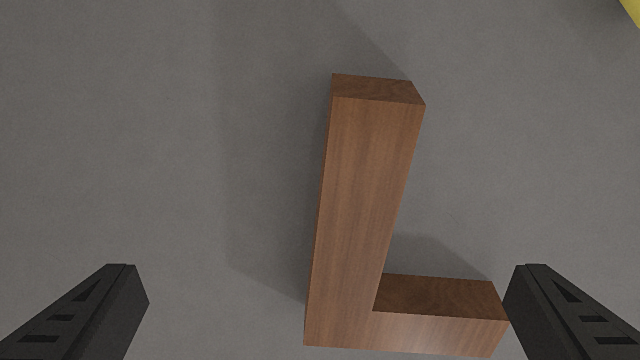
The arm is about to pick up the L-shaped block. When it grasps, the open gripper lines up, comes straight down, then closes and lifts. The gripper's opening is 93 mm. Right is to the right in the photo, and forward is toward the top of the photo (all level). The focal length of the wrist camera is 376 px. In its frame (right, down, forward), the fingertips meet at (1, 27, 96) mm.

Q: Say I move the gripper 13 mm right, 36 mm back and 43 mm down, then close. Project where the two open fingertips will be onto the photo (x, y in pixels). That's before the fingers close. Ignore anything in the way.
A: (241, 264) and (473, 264)

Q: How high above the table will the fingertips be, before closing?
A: 11 mm

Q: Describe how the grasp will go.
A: It's held firmly, and lifts cleanly.

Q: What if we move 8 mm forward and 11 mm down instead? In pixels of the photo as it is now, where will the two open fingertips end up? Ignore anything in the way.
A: (152, 232) and (498, 232)
